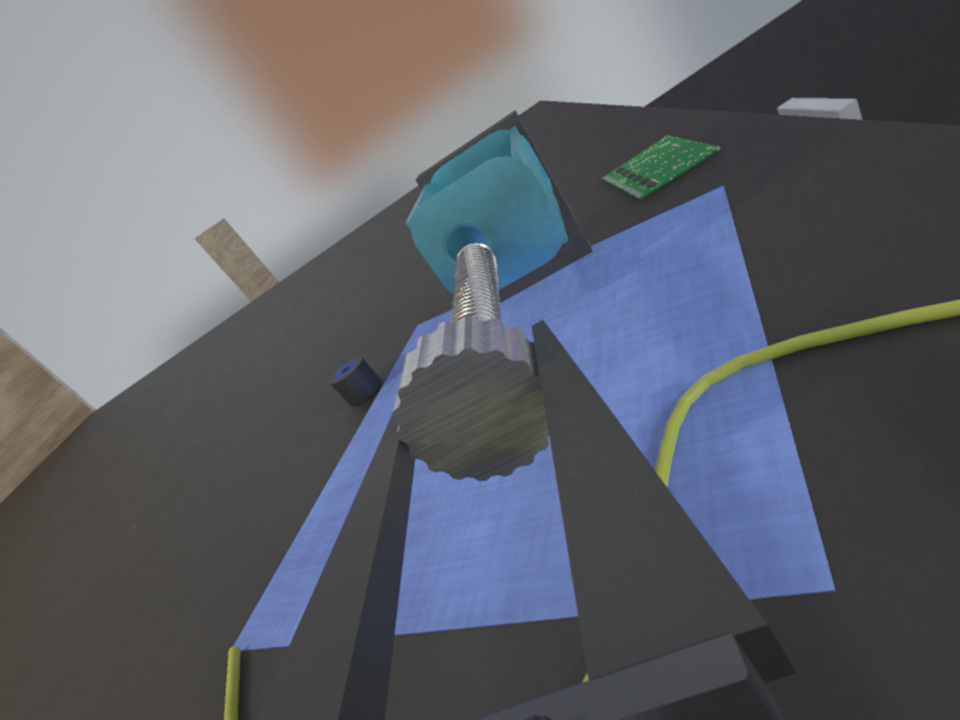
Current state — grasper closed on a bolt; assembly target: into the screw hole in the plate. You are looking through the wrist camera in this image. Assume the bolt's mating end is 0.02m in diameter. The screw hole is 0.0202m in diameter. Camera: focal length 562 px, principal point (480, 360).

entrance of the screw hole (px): (466, 246)
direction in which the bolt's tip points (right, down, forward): [0.00, -0.51, 0.86]
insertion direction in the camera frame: [0.04, -0.51, 0.86]
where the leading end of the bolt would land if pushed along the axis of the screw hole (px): (476, 257)
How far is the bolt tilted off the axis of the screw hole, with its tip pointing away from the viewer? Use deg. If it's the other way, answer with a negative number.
0.6
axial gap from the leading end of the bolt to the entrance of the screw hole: 5.7 mm
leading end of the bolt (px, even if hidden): (476, 261)
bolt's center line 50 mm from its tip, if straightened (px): (470, 305)
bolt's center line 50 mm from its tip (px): (476, 305)
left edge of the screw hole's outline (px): (446, 243)
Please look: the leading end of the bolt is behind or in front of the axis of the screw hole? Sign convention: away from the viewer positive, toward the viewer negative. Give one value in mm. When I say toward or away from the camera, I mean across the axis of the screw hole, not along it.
4.6
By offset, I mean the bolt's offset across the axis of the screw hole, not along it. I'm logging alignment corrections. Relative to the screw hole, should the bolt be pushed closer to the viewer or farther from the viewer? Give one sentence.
It should be pushed closer to the viewer.
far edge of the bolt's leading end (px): (473, 278)
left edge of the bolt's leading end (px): (458, 259)
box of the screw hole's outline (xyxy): [446, 227, 486, 266]
